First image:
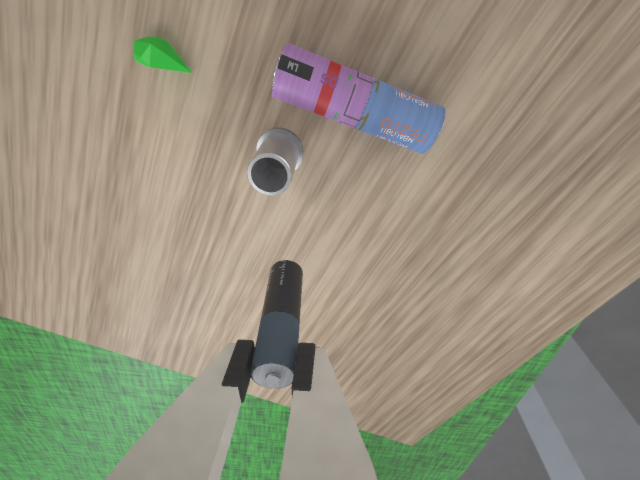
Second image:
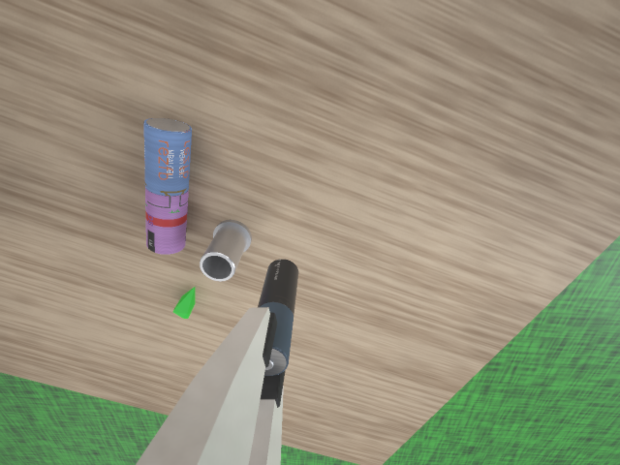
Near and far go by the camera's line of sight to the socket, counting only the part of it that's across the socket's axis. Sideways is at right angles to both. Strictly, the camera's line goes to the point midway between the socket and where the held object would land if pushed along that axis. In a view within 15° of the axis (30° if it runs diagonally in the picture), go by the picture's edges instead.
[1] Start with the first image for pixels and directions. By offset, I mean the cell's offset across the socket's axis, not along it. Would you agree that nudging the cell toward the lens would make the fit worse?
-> No

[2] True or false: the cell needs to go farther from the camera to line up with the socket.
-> False

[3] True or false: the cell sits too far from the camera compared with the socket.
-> True

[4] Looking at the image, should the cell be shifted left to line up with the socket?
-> Yes

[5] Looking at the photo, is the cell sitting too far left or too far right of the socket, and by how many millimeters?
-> Too far right, 18.7 mm

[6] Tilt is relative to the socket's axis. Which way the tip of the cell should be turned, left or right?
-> It should be turned to the right.

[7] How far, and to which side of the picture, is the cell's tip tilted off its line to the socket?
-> 2.8° to the left
